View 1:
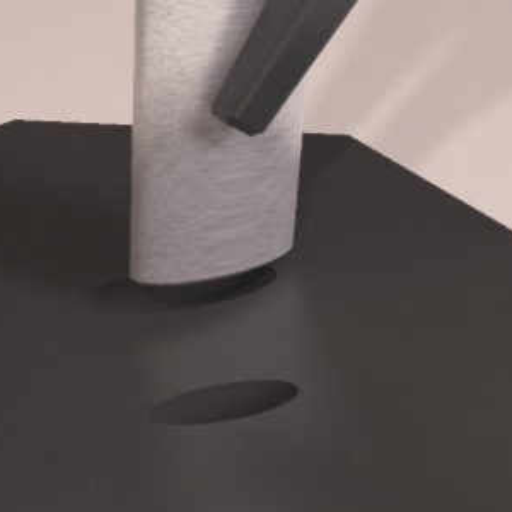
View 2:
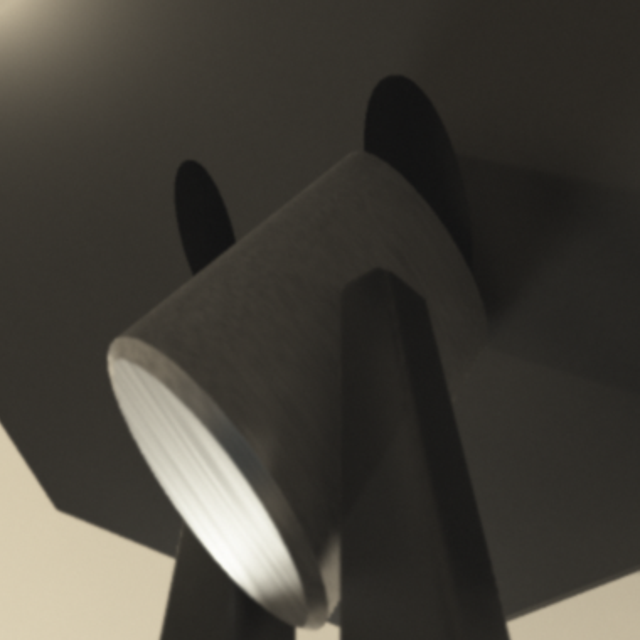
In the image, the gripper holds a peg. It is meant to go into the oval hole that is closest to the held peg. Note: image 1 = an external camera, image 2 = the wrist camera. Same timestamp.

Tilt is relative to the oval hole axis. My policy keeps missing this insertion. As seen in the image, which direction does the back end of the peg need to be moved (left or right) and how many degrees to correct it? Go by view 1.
Left, 7 degrees
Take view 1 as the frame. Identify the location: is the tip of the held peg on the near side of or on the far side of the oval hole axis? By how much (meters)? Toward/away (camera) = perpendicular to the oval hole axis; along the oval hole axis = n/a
far side, 0.0008 m
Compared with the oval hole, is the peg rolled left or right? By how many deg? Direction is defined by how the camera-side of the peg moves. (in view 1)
right, 19°
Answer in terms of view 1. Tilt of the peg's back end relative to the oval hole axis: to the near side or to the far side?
far side
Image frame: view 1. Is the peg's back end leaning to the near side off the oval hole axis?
no
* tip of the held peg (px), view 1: x=213, y=266
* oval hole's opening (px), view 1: x=179, y=287
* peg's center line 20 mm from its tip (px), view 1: x=219, y=140
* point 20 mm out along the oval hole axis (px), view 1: x=167, y=166
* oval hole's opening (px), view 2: x=417, y=200
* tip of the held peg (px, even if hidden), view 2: x=418, y=250
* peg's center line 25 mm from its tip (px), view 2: x=339, y=344
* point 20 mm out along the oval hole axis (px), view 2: x=348, y=241
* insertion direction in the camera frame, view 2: [0.44, -0.27, 0.85]
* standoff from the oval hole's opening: 0.0028 m
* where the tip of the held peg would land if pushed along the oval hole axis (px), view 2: x=427, y=244
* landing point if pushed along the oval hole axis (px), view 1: x=214, y=282
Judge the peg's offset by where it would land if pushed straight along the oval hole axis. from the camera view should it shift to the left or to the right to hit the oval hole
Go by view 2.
to the left
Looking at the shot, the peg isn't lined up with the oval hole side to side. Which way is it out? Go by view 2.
Right
